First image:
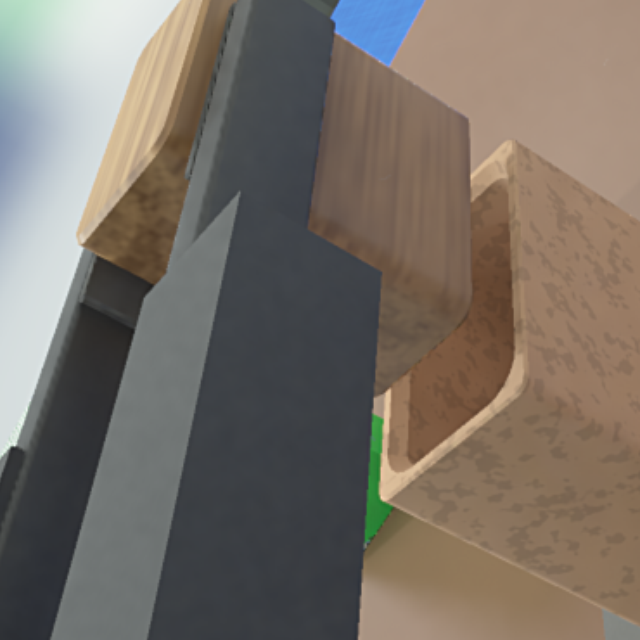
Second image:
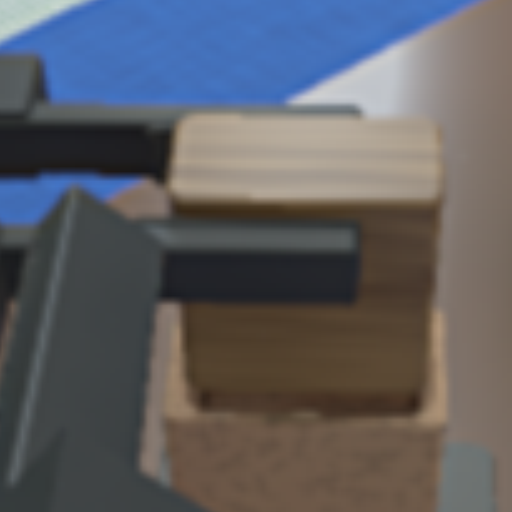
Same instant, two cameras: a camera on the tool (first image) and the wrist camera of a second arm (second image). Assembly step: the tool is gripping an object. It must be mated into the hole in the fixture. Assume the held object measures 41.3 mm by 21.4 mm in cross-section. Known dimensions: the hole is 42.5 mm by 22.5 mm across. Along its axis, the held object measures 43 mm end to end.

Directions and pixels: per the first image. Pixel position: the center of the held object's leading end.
[424, 251]
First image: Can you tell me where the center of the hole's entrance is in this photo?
[449, 306]
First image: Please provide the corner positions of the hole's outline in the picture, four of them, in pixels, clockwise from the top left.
[406, 249], [498, 162], [506, 379], [394, 469]
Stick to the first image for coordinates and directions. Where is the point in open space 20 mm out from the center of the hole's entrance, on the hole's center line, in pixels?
[332, 238]
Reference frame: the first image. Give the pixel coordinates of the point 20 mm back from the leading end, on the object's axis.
[302, 178]
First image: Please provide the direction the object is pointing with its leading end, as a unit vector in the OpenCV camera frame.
[0.79, 0.49, 0.37]
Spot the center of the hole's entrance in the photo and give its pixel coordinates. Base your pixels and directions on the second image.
[306, 362]
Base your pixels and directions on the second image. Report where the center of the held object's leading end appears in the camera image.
[306, 351]
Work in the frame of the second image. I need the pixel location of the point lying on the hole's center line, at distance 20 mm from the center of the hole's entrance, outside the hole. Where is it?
[306, 281]
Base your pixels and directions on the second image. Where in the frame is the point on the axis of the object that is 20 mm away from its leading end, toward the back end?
[306, 266]
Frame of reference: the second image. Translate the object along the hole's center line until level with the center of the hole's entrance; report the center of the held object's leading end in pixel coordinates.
[307, 385]
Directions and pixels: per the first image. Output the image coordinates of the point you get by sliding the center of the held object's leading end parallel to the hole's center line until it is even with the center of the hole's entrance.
[475, 281]
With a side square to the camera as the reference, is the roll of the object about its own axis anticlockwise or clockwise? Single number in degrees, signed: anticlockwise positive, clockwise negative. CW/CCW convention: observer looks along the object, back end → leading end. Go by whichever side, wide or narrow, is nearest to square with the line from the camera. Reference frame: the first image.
-36
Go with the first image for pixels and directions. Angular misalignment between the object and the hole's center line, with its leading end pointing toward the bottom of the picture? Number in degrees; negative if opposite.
0
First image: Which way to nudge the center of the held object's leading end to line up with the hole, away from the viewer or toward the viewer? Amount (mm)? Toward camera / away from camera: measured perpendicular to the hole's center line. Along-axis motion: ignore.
3 mm away
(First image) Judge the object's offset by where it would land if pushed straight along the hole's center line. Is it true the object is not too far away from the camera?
Yes
